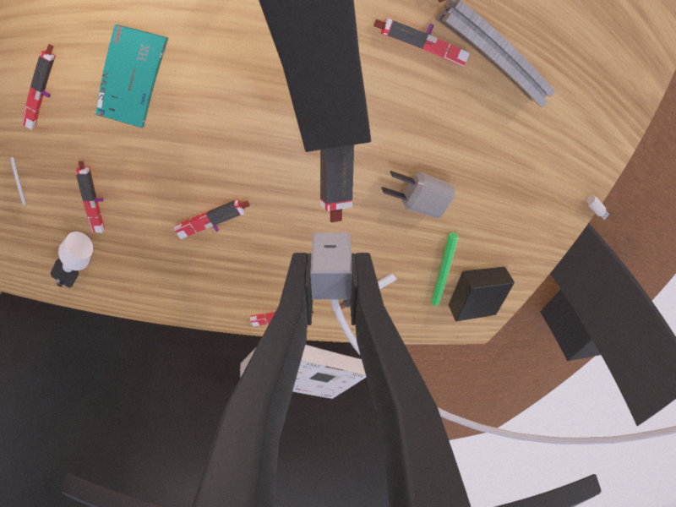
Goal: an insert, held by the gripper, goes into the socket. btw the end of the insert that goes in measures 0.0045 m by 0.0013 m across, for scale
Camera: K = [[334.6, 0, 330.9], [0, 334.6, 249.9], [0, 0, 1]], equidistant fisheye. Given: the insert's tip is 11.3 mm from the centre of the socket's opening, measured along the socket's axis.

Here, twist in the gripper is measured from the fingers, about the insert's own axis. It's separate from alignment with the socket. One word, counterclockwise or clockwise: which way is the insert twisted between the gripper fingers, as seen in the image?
counterclockwise
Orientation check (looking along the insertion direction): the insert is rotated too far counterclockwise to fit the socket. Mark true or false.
True
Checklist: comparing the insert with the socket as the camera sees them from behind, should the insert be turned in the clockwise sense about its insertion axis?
Yes
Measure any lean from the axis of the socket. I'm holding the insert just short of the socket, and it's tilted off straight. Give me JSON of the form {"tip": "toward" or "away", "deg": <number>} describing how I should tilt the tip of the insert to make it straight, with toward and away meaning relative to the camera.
{"tip": "away", "deg": 14}
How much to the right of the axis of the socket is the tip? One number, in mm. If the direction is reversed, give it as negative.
2
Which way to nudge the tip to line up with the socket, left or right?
left
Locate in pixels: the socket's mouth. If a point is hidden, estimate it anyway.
x=330, y=246
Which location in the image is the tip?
x=336, y=221
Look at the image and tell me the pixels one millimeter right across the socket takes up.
2.7
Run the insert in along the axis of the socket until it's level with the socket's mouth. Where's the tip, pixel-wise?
x=335, y=244
